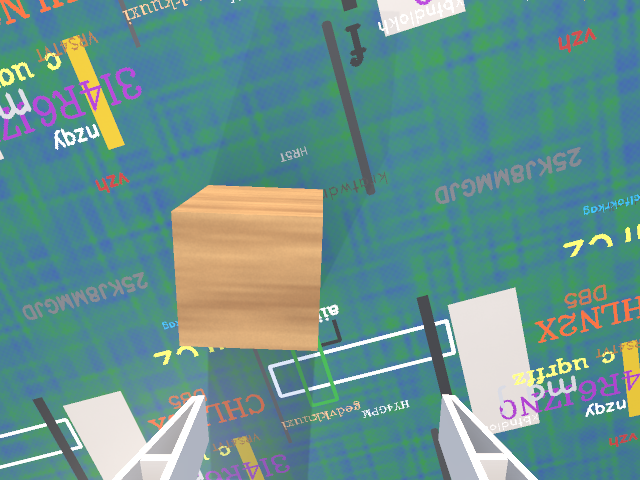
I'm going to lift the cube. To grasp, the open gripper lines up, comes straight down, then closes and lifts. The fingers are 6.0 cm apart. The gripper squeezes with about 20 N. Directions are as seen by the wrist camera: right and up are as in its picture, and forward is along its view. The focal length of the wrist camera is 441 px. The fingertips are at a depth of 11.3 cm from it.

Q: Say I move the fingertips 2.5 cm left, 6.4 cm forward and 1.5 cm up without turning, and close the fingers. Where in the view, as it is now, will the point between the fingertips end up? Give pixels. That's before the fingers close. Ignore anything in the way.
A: [261, 315]

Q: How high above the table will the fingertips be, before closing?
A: 2.4 cm

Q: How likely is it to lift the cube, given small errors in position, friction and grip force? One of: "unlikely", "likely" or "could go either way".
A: likely

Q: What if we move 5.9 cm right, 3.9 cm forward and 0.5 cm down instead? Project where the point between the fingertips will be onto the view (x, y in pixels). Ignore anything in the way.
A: [493, 387]

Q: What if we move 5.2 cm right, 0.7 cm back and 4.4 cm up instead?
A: [537, 246]
